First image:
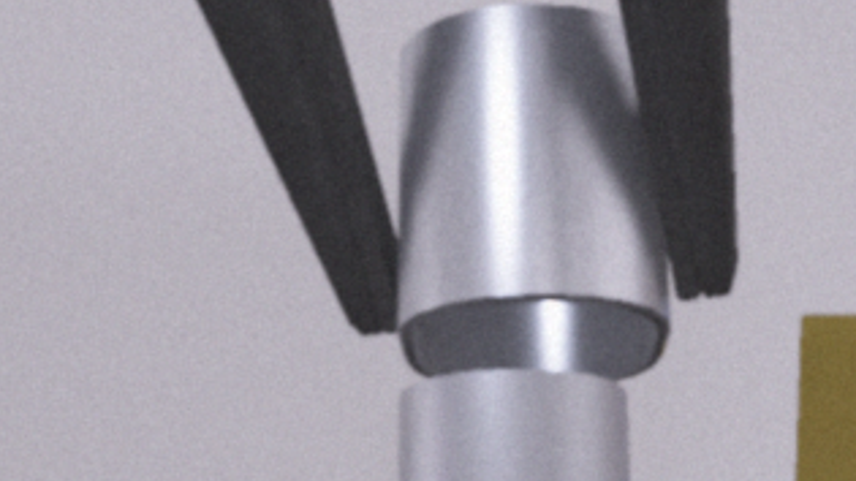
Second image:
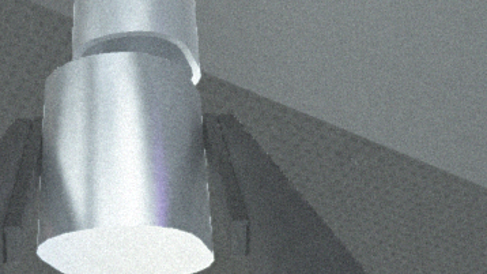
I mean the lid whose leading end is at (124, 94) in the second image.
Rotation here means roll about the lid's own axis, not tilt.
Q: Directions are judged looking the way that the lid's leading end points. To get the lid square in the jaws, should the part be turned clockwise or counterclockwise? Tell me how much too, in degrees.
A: 18 deg clockwise
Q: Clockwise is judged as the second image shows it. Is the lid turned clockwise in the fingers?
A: no
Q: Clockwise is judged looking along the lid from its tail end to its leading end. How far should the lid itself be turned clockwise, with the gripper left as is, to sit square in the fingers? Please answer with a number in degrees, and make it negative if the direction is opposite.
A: 18
